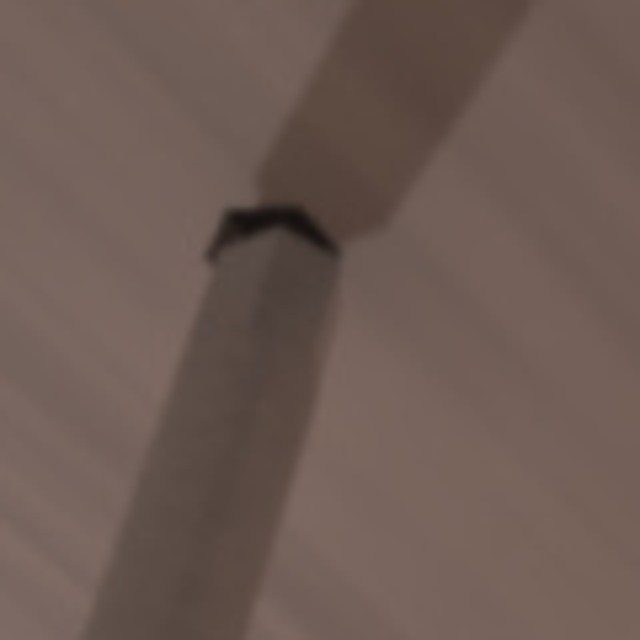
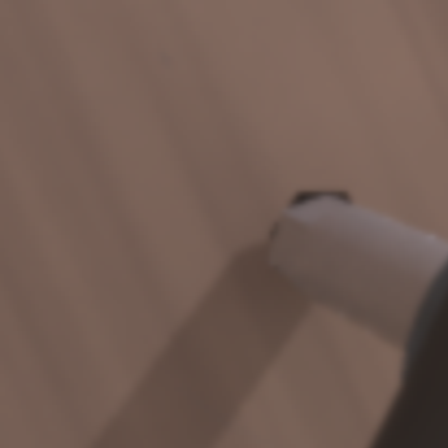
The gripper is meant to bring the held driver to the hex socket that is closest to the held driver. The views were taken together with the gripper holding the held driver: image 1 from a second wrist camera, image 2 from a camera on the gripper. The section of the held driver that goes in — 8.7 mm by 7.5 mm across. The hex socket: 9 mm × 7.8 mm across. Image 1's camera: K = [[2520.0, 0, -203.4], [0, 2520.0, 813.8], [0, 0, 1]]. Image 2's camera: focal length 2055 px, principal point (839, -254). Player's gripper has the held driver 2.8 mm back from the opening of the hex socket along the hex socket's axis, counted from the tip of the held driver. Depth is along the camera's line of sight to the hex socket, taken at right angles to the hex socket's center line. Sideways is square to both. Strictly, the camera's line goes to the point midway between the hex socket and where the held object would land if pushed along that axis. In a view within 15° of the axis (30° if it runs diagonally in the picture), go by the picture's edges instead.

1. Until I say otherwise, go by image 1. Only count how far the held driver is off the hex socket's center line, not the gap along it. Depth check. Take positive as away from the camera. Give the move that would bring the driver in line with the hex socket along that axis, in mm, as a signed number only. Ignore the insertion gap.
+0.9

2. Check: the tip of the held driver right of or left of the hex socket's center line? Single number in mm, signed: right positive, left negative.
0.9

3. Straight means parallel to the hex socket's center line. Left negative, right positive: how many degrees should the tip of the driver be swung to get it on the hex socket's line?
-2.5°

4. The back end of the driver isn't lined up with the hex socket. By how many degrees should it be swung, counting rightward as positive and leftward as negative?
+2.5°

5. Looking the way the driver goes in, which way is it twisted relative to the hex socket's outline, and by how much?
Counterclockwise, 21.5°

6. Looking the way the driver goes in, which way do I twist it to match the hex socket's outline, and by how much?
Clockwise, 21.5°

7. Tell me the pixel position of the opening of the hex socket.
(272, 254)

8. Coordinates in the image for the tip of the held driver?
(281, 278)

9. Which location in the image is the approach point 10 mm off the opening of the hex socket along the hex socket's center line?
(243, 365)

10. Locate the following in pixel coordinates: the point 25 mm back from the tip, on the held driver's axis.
(189, 560)

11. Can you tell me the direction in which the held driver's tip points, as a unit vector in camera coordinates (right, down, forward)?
[0.32, -0.76, 0.57]

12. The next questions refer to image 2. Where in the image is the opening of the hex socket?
(318, 234)

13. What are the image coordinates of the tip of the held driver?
(313, 242)

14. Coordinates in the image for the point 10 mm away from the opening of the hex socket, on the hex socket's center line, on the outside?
(348, 243)

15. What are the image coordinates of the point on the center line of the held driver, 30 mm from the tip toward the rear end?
(422, 295)

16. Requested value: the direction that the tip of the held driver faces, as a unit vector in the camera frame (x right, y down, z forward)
[-0.50, 0.07, 0.86]

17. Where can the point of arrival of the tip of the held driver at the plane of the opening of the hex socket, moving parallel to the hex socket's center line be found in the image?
(305, 239)

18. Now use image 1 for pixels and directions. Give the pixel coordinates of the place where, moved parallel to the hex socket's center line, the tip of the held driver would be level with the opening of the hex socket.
(289, 247)

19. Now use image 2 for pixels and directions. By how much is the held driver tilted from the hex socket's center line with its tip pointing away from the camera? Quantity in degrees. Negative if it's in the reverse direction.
-2.2

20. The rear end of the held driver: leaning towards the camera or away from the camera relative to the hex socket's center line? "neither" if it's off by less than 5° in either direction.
neither
